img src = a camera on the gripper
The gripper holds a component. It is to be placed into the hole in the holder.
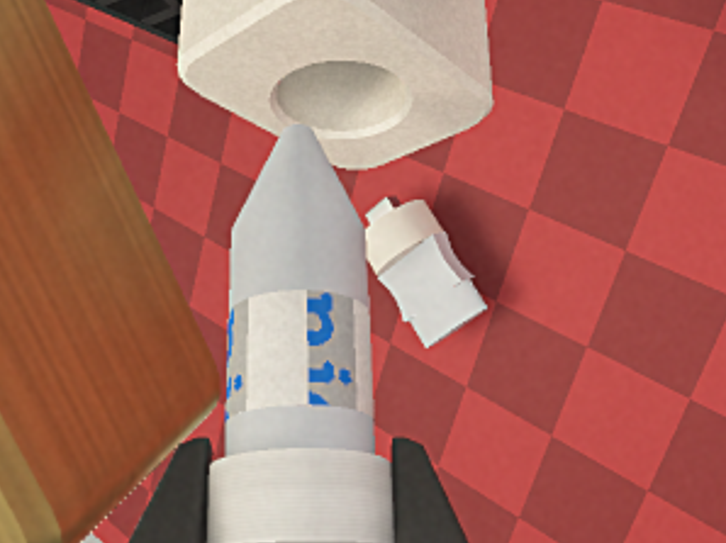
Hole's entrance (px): (341, 102)
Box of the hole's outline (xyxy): [276, 64, 406, 136]
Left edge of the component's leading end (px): (282, 133)
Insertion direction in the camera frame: [0.00, -0.92, 0.39]
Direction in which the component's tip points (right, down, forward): [-0.02, -0.91, 0.42]
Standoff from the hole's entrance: 7 mm
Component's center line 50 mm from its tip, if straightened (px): (291, 480)
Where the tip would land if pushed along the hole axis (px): (298, 92)

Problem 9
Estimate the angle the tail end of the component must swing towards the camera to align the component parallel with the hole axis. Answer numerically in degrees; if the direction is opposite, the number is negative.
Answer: -1.9

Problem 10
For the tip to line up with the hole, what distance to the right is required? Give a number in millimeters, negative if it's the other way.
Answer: +6

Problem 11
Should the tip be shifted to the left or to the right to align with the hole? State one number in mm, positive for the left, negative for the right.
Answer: -6

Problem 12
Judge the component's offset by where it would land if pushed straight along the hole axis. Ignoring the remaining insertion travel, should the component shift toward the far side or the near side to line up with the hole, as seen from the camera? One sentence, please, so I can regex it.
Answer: It should shift toward the far side.

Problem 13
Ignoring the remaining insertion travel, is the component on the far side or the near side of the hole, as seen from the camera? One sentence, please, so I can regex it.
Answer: It is on the near side.

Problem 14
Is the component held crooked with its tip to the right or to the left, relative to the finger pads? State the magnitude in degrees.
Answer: Left, 1.3°
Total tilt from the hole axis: 2.3°
